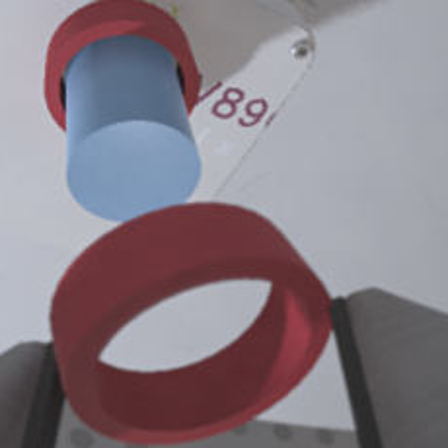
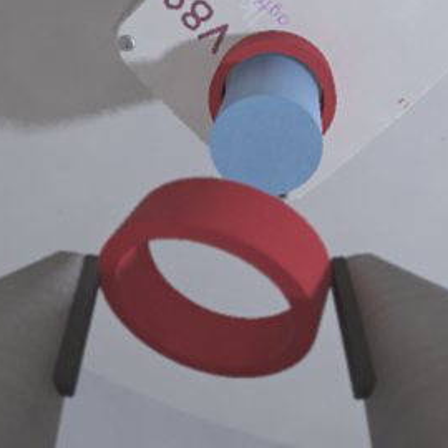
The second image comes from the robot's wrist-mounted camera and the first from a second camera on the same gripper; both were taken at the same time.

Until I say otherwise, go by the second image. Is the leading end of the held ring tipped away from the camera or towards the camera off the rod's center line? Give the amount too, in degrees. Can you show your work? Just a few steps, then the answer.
Leading end at (226, 261)
10 mm back along its center line: (202, 306)
If it were straight, that would be at (216, 303)
The difference has a component of 6.0 px away from the camera
At about 5.09 px/mm, that's 6.0 / 5.09 = 1.2 mm
Its rear end leans asin(1.2 / 10) = 7° that way, so its leading end points towards the camera
Answer: Towards, 7°
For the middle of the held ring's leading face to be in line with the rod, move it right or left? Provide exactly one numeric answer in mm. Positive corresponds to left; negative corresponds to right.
-3.0
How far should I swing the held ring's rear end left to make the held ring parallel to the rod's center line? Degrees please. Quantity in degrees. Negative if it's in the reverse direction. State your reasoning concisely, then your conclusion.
Leading end at (226, 261)
10 mm back along its center line: (202, 306)
If it were straight, that would be at (216, 303)
The difference has a component of 13.7 px left
At about 7.49 px/mm, that's 13.7 / 7.49 = 1.8 mm
Its rear end leans asin(1.8 / 10) = 10° that way, so its leading end points right
Answer: -10
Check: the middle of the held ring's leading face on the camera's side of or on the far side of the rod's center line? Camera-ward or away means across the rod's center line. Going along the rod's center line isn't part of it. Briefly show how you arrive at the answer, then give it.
The second image: leading end at (226, 261), rod at (265, 147)
The first image: leading end at (176, 303), rod at (134, 175)
Let g be the gap along the axis, d the offset away from the second image's camera, and s the offset to the right in the second image
s ≈ -3.0 mm
In the second image it looks 18.2 mm out along the axis: 0.43 g + 0.9 d + 0.03 s = 18.2
In the first image it looks 16.9 mm out along the axis: 0.66 g - 0.75 d + 0.05 s = 16.9
Solving: g = 31.7 mm, d = 5.2 mm
Answer: Far side
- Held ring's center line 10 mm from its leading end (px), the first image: (204, 359)
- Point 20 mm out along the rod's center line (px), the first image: (148, 264)
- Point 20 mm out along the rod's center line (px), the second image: (258, 198)
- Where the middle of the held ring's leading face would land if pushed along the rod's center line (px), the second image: (246, 167)
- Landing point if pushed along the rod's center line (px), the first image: (147, 149)
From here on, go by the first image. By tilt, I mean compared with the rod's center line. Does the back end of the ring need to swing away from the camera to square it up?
Yes
